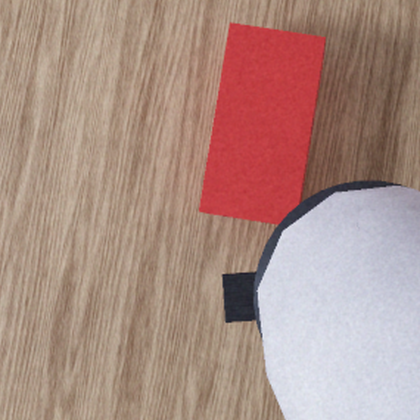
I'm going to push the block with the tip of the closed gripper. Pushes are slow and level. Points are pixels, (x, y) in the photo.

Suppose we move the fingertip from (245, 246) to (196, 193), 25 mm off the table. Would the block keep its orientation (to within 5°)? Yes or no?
No
